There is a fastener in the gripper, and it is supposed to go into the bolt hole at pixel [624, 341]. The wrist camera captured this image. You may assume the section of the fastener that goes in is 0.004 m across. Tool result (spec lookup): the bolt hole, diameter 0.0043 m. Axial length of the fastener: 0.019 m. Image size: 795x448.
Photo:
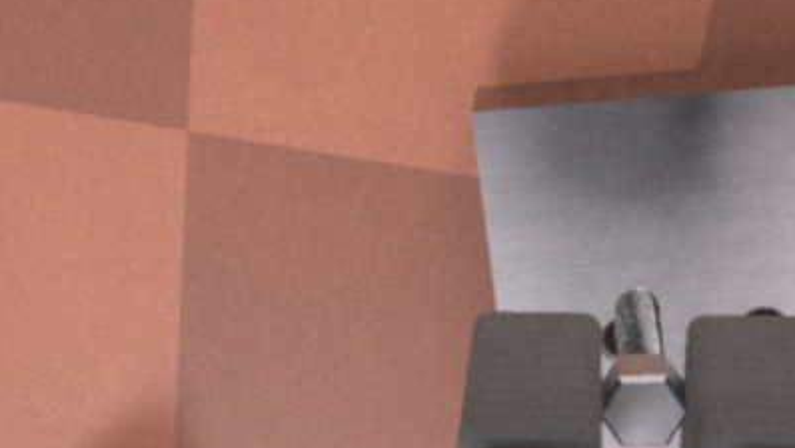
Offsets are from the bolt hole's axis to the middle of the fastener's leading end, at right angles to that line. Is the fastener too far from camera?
No

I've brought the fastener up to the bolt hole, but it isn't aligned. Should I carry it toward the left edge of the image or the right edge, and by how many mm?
The left edge, 1.3 mm

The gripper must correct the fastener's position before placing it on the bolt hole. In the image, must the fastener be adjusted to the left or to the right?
To the left

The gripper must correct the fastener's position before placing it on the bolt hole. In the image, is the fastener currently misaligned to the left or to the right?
To the right
